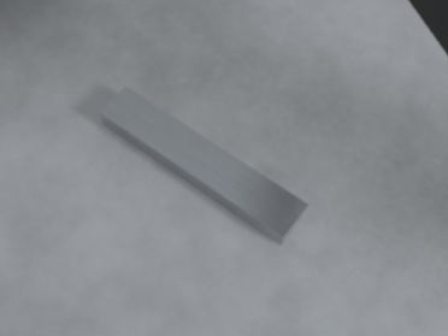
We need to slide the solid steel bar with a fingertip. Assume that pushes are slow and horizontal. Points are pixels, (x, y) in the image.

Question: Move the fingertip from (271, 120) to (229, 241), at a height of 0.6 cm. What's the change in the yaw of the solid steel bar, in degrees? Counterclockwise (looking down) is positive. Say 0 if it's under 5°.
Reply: -38
